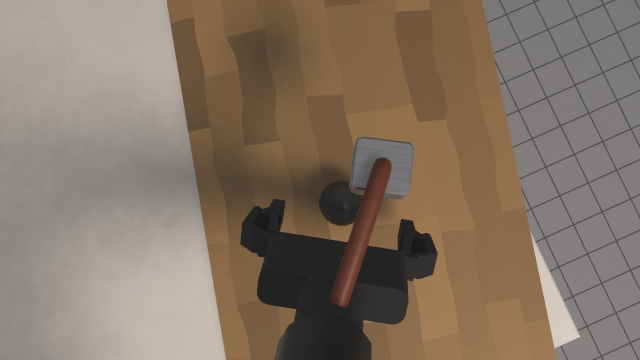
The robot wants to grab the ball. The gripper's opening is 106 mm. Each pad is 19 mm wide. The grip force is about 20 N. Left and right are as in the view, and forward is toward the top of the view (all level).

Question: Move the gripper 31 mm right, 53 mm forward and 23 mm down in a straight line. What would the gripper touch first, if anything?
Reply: Nothing
